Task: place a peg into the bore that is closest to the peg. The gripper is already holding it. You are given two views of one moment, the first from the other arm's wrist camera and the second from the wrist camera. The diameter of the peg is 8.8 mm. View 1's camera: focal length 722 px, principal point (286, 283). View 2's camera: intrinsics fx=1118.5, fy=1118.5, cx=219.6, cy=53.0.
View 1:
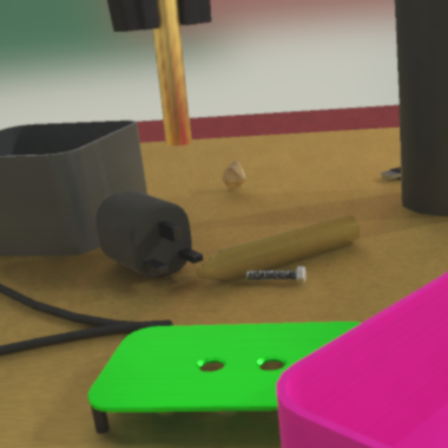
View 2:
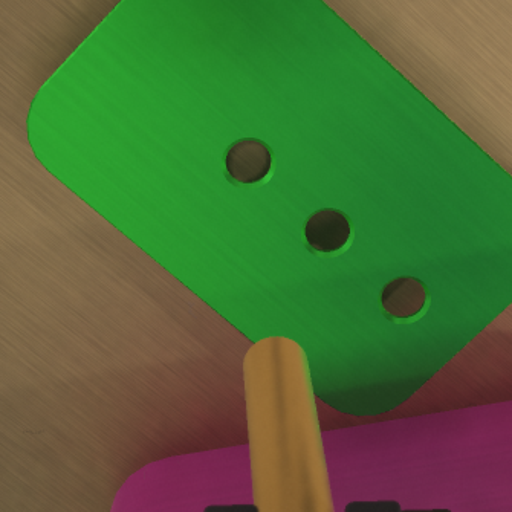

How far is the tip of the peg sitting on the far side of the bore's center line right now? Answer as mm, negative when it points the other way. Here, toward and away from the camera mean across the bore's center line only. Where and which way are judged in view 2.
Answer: -2.3

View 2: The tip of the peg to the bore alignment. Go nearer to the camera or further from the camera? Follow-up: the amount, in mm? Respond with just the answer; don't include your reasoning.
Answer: Further, 2.3 mm
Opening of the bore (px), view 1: (211, 364)
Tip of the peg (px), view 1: (178, 142)
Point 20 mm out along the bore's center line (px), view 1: (205, 317)
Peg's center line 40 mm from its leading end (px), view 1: (165, 17)
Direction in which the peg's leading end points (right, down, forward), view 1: [0.05, 0.91, 0.41]
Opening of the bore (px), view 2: (248, 163)
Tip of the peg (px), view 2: (275, 365)
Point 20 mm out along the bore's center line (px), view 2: (253, 199)
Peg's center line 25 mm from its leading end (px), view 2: (291, 487)
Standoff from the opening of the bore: 84.7 mm
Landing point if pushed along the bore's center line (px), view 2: (247, 153)
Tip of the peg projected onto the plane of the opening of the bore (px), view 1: (208, 362)

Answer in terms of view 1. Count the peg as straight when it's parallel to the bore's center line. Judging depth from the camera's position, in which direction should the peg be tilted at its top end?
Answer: Away from the camera's position

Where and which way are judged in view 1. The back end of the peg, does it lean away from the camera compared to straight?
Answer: No
